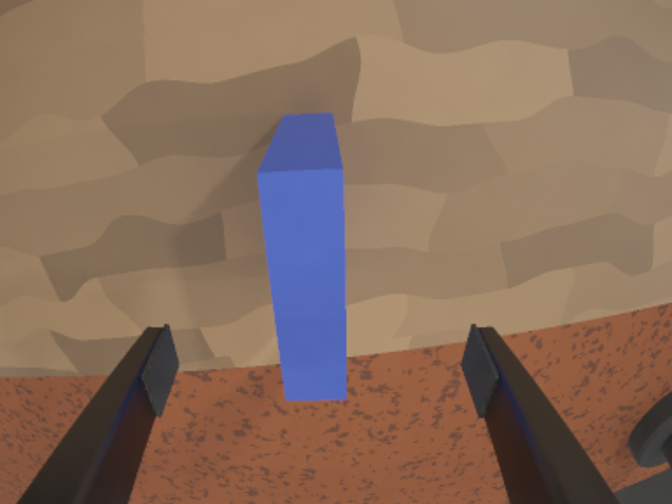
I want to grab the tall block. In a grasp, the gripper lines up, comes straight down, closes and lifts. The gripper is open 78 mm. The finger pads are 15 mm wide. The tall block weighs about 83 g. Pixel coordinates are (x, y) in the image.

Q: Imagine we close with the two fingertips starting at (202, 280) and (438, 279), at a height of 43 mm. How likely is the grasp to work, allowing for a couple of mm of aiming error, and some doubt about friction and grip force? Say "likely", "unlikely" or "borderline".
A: likely
